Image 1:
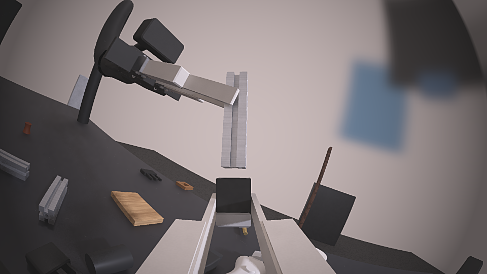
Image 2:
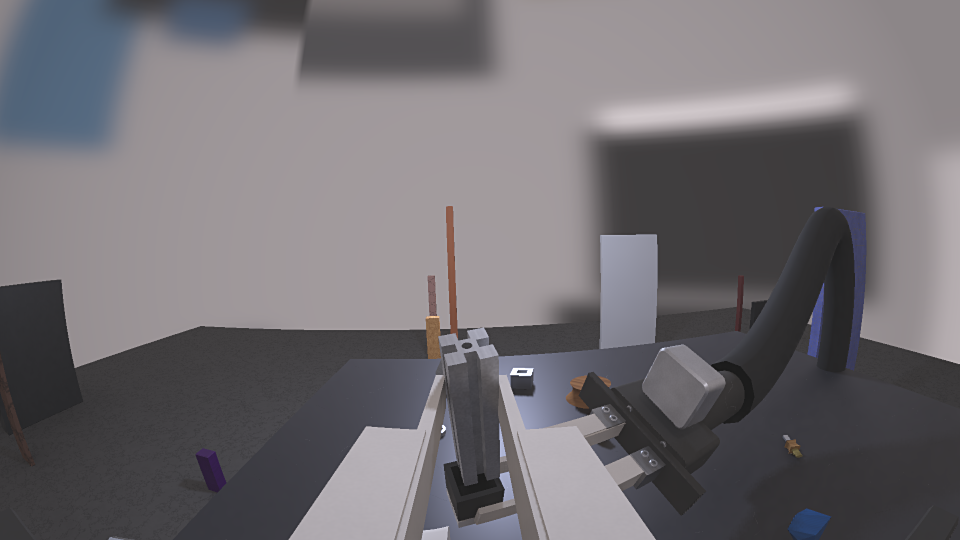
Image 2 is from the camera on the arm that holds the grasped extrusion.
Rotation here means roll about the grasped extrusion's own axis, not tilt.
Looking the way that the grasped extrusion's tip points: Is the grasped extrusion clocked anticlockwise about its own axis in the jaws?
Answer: yes
